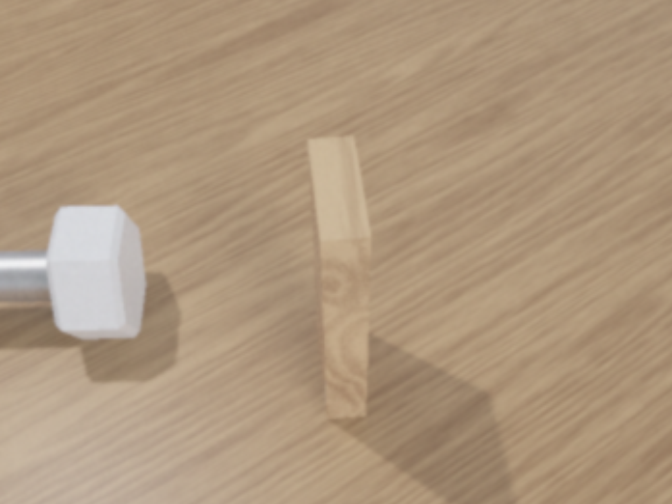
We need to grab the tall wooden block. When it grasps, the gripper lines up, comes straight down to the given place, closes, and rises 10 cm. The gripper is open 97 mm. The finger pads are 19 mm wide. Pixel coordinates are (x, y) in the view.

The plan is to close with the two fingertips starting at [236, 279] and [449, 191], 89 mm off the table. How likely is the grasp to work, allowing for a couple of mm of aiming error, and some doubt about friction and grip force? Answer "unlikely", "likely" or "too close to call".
too close to call
